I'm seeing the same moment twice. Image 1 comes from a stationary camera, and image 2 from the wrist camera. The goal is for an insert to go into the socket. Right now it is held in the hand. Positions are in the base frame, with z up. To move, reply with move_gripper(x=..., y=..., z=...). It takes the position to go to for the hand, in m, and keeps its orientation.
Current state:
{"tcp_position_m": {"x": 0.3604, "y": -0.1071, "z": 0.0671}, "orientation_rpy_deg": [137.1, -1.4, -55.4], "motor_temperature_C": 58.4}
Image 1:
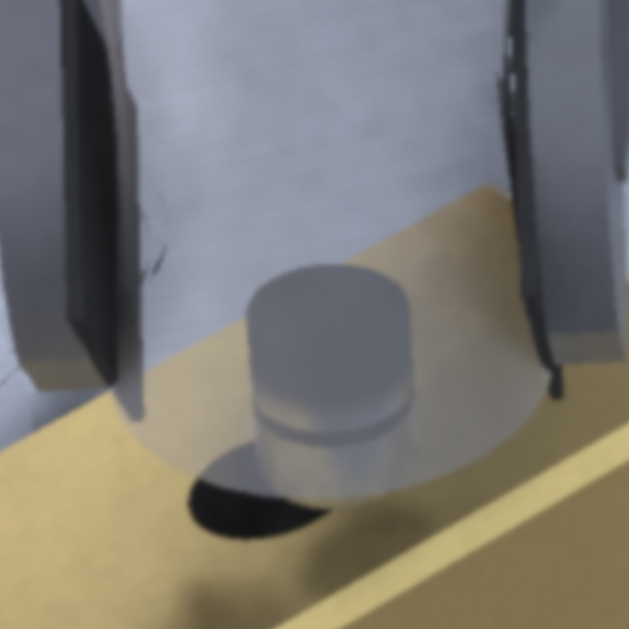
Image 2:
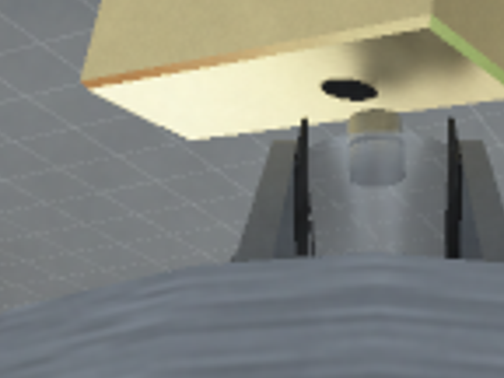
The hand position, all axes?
{"x": 0.3604, "y": -0.1071, "z": 0.0671}
